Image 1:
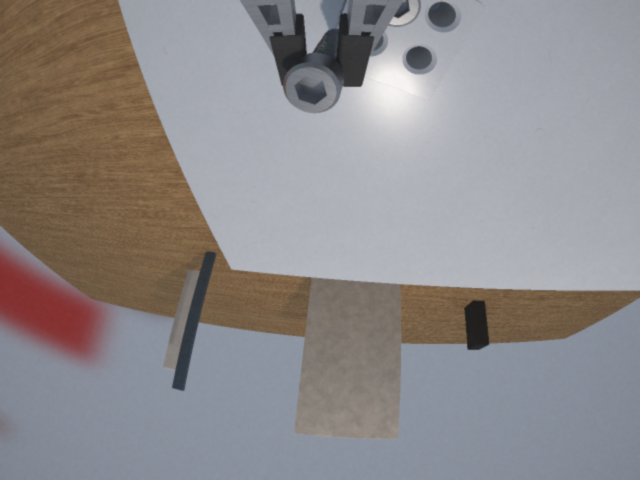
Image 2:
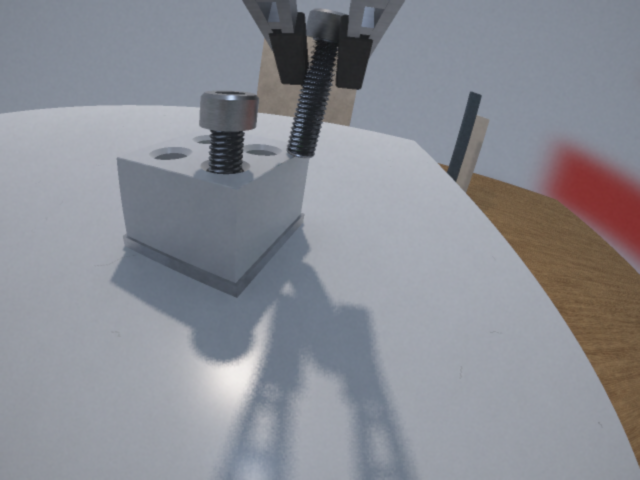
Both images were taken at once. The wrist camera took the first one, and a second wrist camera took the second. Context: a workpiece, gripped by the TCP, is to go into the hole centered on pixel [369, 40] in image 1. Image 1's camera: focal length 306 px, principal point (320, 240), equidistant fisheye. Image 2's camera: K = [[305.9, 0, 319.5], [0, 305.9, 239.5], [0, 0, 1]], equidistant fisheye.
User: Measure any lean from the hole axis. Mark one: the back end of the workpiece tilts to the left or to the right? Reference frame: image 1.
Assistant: left

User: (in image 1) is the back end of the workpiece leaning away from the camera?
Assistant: no

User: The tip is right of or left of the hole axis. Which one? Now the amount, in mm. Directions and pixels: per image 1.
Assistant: 15.7 mm left

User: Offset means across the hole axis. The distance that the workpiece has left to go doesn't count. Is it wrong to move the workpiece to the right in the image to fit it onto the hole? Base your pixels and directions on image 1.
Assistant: No
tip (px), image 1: (335, 39)
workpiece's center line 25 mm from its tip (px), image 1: (326, 57)
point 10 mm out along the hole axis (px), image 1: (370, 48)
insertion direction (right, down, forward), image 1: [0.09, -0.84, 0.53]
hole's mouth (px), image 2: (261, 149)
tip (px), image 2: (300, 153)
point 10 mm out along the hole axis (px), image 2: (264, 125)
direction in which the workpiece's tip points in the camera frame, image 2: [-0.24, 0.79, 0.56]
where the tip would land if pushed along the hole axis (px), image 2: (299, 154)
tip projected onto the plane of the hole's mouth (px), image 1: (335, 39)

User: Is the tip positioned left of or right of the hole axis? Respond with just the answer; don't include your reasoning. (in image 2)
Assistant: right
